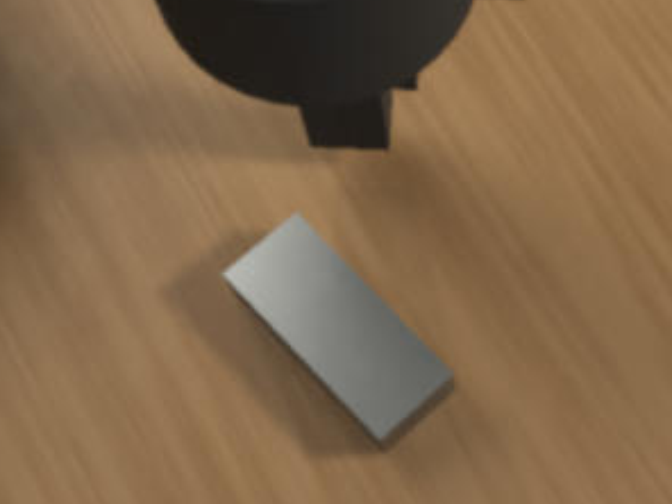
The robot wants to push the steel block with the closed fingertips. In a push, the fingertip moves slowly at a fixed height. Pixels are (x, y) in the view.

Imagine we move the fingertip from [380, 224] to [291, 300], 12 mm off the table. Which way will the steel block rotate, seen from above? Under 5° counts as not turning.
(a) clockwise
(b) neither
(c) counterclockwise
c
